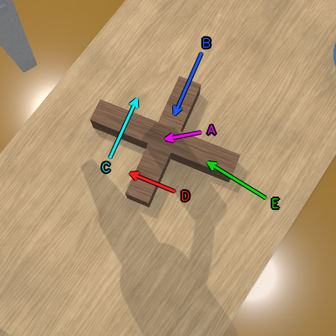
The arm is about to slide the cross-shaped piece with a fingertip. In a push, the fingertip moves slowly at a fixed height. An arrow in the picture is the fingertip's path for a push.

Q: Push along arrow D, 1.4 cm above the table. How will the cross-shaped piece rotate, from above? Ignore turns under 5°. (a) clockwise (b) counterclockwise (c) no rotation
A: a

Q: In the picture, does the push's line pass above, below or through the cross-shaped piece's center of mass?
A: Below it

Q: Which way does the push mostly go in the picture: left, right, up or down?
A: left
